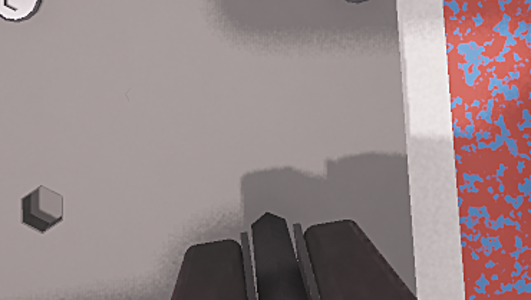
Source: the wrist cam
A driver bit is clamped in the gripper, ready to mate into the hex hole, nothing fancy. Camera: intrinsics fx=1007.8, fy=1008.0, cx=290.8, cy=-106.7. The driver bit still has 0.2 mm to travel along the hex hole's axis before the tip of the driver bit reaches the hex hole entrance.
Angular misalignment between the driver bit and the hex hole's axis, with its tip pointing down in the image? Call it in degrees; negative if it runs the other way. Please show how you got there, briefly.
Tip at (269, 231)
30 mm back along its center line: (279, 285)
If it were straight, that would be at (287, 288)
The difference has a component of 3.2 px up in the image
At about 10.0 px/mm, that's 3.2 / 10.0 = 0.3 mm
Its back end leans asin(0.3 / 30) = 1° that way, so its tip points down in the image
So: +1
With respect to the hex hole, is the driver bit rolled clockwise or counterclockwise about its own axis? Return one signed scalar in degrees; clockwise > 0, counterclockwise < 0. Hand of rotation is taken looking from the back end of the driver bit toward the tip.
-5
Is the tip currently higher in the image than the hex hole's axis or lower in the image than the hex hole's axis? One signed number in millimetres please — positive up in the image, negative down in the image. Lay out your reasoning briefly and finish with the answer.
Tip at (269, 231), hex hole at (41, 209)
Gap along the axis ≈ 0.2 mm
Pushed straight in, it lands at (269, 231)
Its miss has a component of 25.4 px down in the image
Scale that way ≈ 7.78 px/mm
Offset = 25.4 / 7.78 = 3.3 mm
So: -3.3
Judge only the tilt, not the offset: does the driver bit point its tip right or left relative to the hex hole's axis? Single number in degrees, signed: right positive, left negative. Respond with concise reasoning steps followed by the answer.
Tip at (269, 231)
30 mm back along its center line: (279, 285)
If it were straight, that would be at (287, 288)
The difference has a component of 7.8 px left
At about 9.56 px/mm, that's 7.8 / 9.56 = 0.8 mm
Its back end leans asin(0.8 / 30) = 2° that way, so its tip points right
So: +2
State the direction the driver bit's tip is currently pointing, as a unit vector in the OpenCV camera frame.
[-0.06, 0.15, 0.99]
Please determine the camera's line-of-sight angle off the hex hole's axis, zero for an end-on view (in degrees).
13
